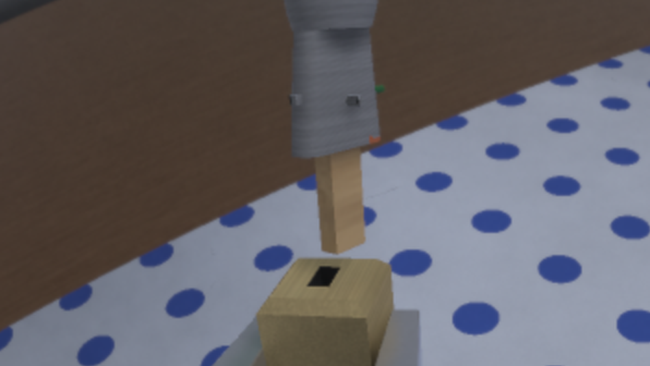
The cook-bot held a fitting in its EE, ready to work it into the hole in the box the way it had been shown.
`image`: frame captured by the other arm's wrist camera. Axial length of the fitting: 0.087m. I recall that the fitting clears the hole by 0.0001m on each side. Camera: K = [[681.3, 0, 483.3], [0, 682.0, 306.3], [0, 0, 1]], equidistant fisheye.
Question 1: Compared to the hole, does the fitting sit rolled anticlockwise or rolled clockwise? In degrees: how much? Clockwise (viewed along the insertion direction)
26 deg clockwise

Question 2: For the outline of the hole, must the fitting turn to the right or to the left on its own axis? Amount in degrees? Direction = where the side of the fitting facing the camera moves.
26 deg right

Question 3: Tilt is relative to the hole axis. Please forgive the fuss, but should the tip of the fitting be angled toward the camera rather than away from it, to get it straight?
No

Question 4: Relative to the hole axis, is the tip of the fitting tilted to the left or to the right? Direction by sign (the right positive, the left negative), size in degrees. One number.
-2

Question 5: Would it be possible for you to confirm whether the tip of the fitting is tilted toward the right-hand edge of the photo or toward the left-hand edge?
It is tilted toward the left-hand edge.

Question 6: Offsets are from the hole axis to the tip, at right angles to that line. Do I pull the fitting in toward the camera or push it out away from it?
Pull it in toward the camera, 1 mm.
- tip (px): (343, 247)
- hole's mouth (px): (324, 276)
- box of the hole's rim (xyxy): [307, 266, 340, 286]
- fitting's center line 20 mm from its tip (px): (336, 127)
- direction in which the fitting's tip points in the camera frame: [0.00, 0.92, 0.40]
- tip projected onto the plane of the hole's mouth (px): (346, 270)
